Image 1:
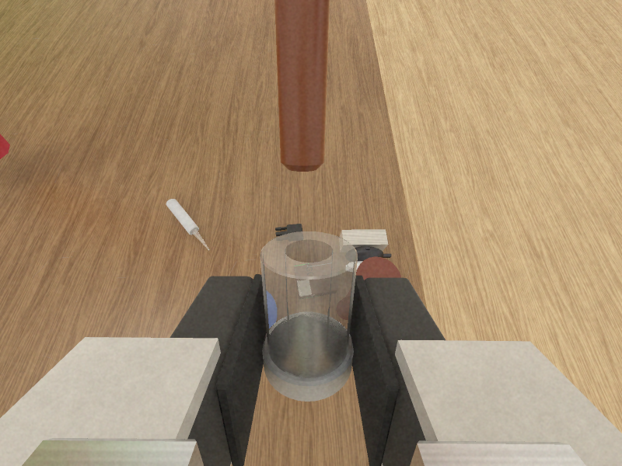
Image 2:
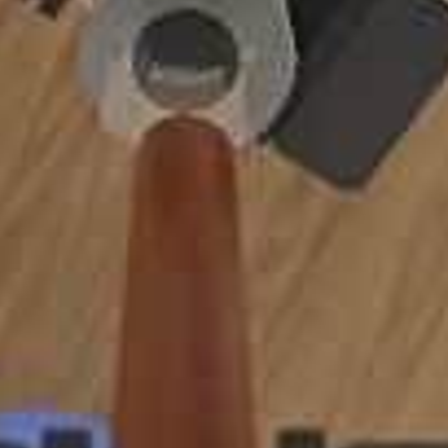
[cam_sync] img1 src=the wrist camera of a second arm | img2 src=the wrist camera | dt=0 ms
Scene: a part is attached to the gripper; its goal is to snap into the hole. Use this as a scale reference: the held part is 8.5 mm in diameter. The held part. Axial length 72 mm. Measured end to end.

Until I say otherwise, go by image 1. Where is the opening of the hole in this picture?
(309, 250)

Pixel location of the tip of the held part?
(302, 168)

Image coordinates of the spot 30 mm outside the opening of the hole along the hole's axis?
(310, 92)

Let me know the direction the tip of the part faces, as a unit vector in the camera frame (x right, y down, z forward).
[-0.01, 0.90, 0.43]

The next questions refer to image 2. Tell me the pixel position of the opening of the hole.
(185, 61)

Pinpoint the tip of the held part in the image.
(185, 155)

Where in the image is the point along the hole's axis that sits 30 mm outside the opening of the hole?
(185, 186)

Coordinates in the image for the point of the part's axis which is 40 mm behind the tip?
(183, 407)

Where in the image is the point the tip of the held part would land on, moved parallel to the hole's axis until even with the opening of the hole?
(185, 89)

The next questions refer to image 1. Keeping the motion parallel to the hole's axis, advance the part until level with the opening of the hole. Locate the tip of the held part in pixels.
(302, 245)

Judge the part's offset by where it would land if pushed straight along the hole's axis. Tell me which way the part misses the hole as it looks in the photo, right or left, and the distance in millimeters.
Left, 1.4 millimeters

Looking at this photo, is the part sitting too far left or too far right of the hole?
It's sitting too far left.
